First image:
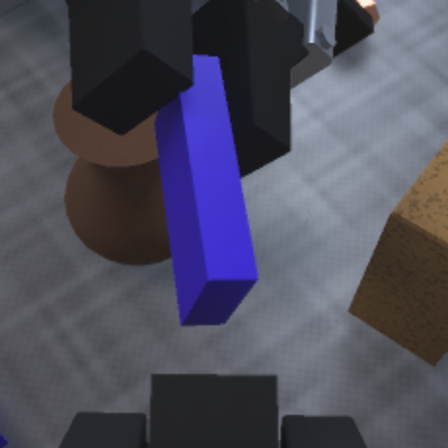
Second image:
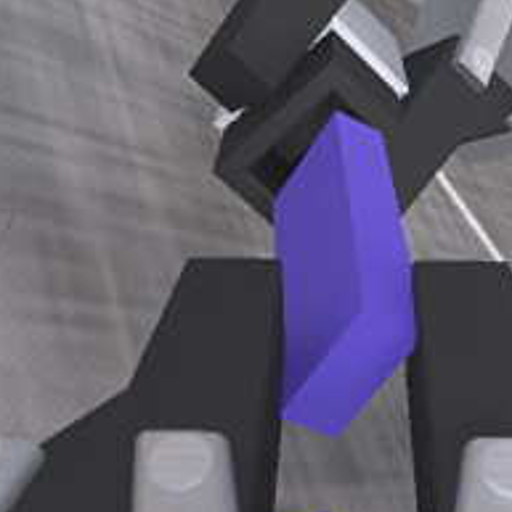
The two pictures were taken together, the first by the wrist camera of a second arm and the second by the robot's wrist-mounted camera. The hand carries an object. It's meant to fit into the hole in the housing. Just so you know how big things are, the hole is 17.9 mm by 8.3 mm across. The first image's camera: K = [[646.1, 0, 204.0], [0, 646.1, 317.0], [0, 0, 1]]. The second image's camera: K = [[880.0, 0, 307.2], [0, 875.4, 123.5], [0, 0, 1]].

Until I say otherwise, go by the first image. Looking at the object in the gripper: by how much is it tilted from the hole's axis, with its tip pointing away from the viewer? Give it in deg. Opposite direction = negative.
-4
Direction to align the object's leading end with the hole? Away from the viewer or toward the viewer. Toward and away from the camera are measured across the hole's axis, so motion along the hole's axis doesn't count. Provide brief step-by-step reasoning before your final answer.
The first image: tip at [216, 304], hole at [214, 392]
The second image: tip at [326, 168], hole at [308, 153]
Let g be the gap along the axis, d the offset away from the first image's camera, and s the offset to the right in the first image
s ≈ 0.3 mm
In the first image it looks 12.5 mm out along the axis: 0.98 g - 0.18 d = 12.5
In the second image it looks 1.9 mm out along the axis: 0.39 g + 0.67 d - 0.63 s = 1.9
Solving: g = 12.0 mm, d = -3.9 mm
Final answer: away
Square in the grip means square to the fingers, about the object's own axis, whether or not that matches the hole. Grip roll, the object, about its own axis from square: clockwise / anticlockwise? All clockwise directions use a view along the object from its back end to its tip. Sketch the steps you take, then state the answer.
Across its tip, its midline runs from [193, 305] to [240, 303]
Square in the fingers, that would run from [199, 299] to [233, 308]
So it's rolled about 31° clockwise
Final answer: clockwise
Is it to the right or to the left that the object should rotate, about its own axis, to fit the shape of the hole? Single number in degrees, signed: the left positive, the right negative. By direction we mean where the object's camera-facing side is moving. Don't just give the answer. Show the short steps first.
Across its tip, its midline runs from [193, 305] to [240, 303]
Matched to the hole, that would run from [192, 307] to [241, 301]
So it's rolled about 15° to the right
Final answer: +15
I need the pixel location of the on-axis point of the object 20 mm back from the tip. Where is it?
[198, 184]
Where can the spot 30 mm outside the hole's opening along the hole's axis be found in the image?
[216, 202]
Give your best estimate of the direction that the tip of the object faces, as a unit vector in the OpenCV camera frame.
[0.14, 0.93, -0.35]
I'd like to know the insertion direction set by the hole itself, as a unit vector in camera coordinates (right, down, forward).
[-0.02, 0.96, -0.29]
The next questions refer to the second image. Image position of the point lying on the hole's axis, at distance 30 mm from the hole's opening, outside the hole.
[303, 253]
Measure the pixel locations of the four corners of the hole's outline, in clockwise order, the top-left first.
[246, 172], [332, 94], [371, 133], [285, 208]
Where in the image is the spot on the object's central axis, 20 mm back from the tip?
[337, 262]
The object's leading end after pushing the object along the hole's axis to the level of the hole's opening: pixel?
[326, 134]
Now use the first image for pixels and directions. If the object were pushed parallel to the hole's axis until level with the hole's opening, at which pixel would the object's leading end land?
[216, 387]
